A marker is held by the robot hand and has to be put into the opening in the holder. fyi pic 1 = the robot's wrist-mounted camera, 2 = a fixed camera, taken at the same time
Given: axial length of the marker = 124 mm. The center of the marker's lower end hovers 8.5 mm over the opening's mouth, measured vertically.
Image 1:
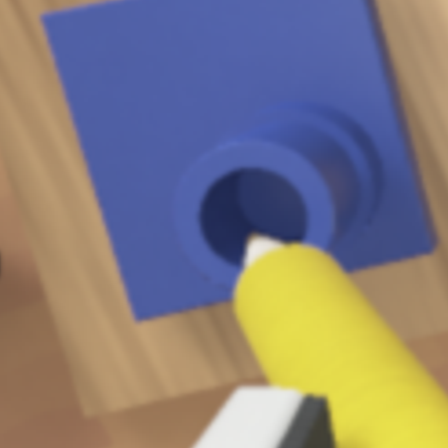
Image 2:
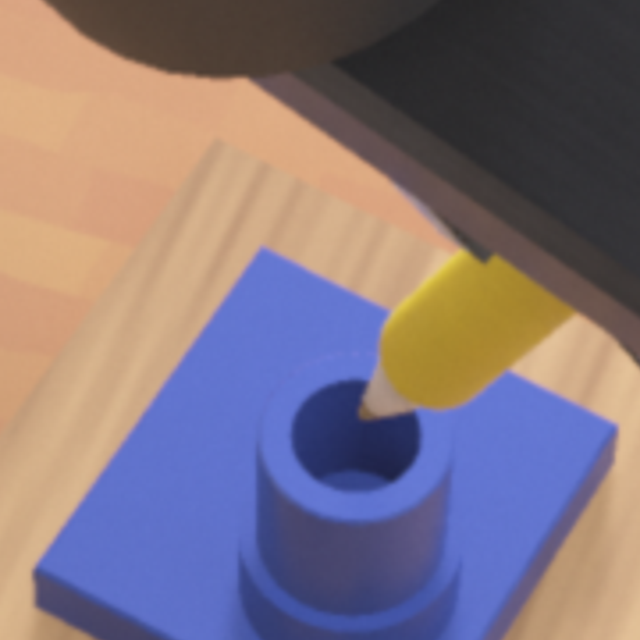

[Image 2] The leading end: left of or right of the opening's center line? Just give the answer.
Right
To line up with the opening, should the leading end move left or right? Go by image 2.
Left
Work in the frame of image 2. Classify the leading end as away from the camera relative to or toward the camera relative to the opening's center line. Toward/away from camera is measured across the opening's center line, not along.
Toward
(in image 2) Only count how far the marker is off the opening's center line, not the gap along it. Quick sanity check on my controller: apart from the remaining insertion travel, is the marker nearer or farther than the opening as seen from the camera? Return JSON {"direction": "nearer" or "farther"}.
{"direction": "nearer"}
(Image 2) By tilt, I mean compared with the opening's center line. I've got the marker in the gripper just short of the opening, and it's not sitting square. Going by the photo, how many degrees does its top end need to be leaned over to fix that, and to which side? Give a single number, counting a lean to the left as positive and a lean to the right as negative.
15°
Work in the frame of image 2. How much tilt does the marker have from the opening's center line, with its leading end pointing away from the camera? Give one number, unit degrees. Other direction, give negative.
16
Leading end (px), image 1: (254, 239)
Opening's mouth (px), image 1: (253, 218)
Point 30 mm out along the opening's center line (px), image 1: (192, 268)
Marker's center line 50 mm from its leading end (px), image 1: (328, 352)
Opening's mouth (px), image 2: (356, 435)
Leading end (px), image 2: (364, 414)
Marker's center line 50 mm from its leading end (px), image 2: (492, 303)
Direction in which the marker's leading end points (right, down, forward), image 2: [-0.30, 0.31, 0.90]
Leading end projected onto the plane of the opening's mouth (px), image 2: (362, 452)
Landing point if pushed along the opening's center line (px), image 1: (268, 226)
